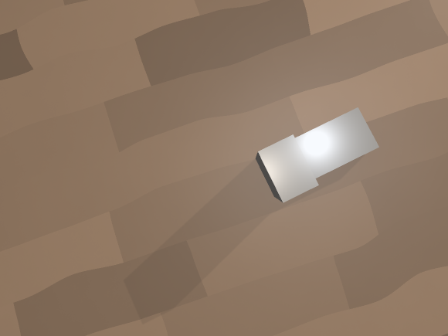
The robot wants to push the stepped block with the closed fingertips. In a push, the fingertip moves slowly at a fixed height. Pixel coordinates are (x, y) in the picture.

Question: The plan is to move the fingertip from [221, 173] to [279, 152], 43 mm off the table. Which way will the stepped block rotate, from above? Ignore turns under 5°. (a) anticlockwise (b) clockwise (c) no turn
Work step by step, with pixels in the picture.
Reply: In the picture, it goes mostly right.
The center of mass is at [302, 159]. Projected to the push's height, it's at [310, 156].
The push's line passes above the center of mass.
Pushing right, above the center of mass, turns it clockwise.
Answer: b
